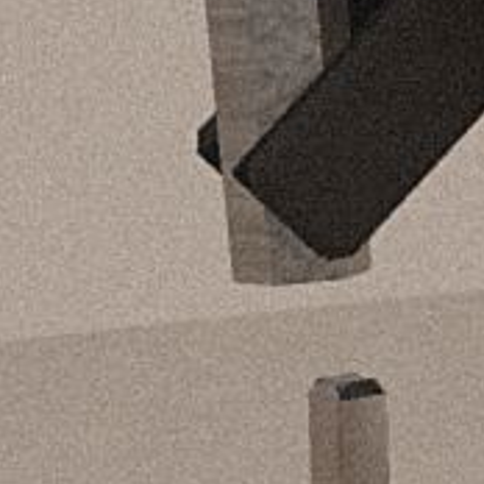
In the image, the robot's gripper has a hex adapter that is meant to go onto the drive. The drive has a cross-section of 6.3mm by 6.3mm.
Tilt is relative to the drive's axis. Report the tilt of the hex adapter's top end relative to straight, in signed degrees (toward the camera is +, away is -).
-5°
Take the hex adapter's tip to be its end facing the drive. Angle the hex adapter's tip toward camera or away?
away
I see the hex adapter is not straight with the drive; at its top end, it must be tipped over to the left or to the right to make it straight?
It must be tipped to the right.
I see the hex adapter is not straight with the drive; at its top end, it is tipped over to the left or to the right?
It is tipped to the left.
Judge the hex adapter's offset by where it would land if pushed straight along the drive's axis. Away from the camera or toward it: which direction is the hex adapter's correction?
Toward the camera.
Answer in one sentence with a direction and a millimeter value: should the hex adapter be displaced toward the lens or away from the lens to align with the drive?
It should be displaced 2.5 mm toward the lens.
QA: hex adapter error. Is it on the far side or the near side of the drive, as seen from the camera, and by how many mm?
Far side, 2.5 mm
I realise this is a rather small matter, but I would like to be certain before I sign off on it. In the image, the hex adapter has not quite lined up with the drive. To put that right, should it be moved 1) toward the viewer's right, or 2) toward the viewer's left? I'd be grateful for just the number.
1
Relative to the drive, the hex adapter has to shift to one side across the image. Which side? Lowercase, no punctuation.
right
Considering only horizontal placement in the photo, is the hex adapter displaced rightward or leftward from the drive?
It's displaced leftward.
